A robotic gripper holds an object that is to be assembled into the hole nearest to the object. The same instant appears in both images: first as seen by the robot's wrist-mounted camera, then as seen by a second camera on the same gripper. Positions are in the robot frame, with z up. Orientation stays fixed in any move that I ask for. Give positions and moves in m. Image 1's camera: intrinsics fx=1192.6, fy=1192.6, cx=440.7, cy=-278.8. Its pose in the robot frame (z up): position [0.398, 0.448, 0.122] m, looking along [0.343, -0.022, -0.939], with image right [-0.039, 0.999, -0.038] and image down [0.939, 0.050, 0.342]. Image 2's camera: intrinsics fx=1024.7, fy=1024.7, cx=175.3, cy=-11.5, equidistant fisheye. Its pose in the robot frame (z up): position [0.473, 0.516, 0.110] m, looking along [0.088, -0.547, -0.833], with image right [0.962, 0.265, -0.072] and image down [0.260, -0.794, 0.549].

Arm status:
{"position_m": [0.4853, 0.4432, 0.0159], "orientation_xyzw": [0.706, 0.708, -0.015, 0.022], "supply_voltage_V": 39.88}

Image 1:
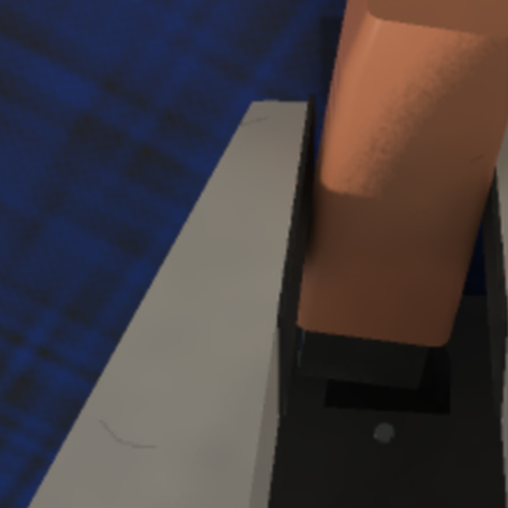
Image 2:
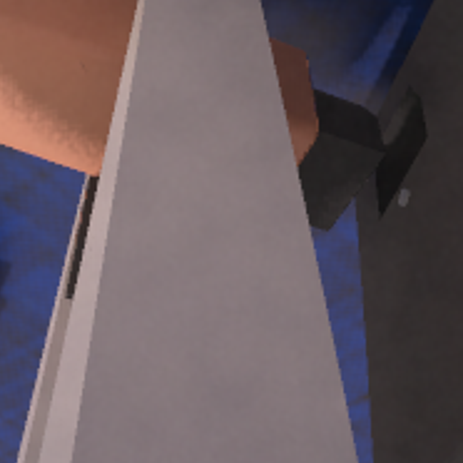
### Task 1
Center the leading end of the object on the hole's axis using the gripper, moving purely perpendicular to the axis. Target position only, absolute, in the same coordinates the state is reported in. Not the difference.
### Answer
[0.4853, 0.4467, 0.0151]
